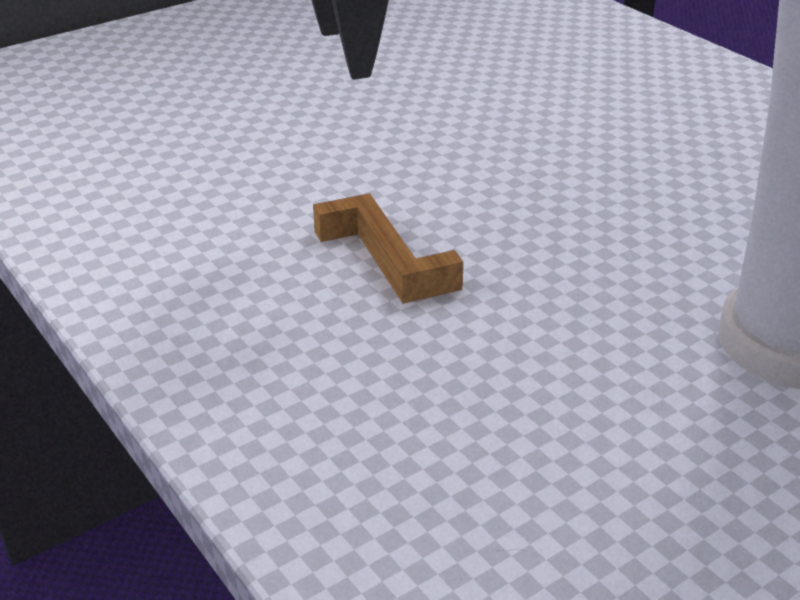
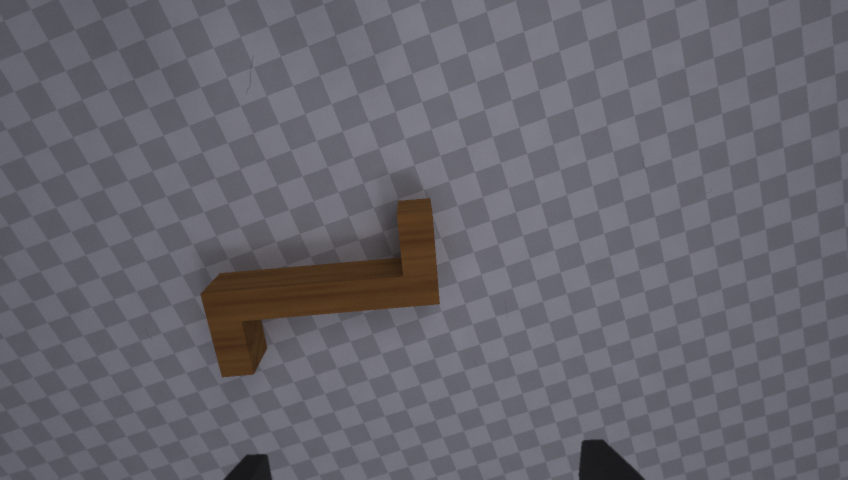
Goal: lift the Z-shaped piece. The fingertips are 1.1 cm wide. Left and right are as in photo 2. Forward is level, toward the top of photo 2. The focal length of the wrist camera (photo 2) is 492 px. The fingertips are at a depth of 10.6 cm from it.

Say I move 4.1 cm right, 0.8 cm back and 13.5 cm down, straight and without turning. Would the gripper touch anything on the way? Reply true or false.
true

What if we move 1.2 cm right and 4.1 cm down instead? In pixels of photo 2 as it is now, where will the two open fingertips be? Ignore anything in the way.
[349, 364] and [576, 354]
